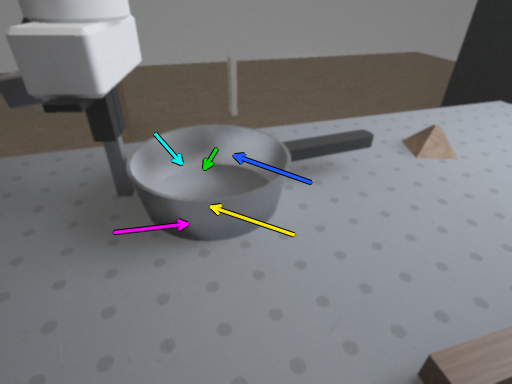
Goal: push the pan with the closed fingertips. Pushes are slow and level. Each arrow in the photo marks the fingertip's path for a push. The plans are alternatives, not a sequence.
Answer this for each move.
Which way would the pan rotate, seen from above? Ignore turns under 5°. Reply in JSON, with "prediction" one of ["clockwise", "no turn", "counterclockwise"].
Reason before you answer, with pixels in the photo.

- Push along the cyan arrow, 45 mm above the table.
Center of mass: [219, 181]
Path: [155, 134] to [181, 163]
Looking along the push, its line passes 35 mm right of the center of mass.
Pushing on the right turns it counterclockwise.
Answer: {"prediction": "counterclockwise"}

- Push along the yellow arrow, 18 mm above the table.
Center of mass: [219, 181]
Path: [293, 234] to [211, 207]
Looking along the push, its line passes 42 mm left of the center of mass.
Pushing on the left turns it clockwise.
Answer: {"prediction": "clockwise"}
